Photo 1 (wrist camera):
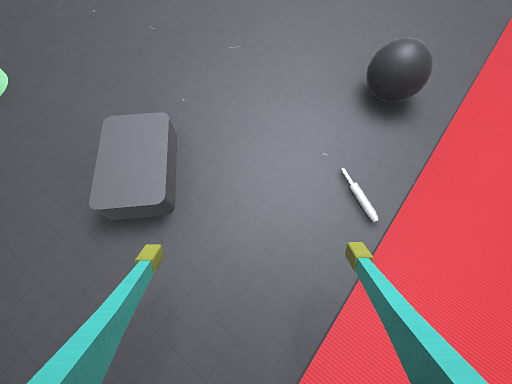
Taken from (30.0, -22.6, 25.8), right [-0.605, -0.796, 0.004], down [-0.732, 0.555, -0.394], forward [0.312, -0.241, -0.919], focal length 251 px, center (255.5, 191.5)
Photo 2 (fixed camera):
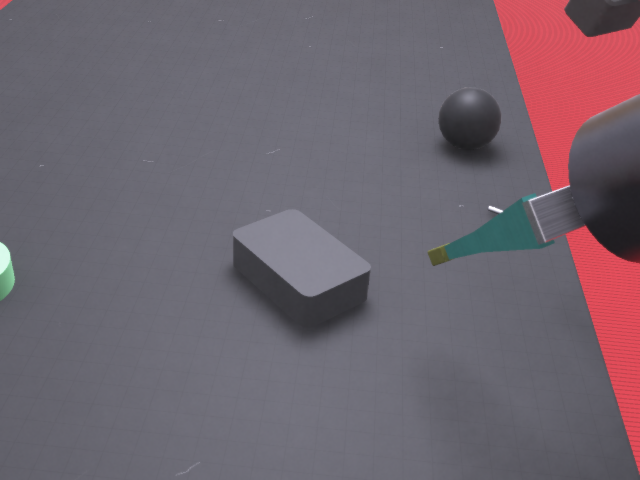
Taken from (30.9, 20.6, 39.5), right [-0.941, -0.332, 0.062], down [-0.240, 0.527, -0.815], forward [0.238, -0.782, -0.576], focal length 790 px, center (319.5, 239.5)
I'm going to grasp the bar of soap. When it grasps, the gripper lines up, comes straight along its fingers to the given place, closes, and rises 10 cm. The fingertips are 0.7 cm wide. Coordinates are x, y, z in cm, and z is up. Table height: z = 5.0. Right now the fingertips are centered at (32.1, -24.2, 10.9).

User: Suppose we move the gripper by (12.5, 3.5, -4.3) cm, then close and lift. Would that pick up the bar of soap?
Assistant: Yes.

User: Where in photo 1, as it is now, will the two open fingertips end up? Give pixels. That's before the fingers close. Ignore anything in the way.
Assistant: (72, 168) and (196, 167)

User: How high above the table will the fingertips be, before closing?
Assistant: 1.6 cm

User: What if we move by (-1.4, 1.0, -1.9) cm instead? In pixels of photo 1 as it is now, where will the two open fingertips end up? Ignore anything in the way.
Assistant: (168, 284) and (339, 282)
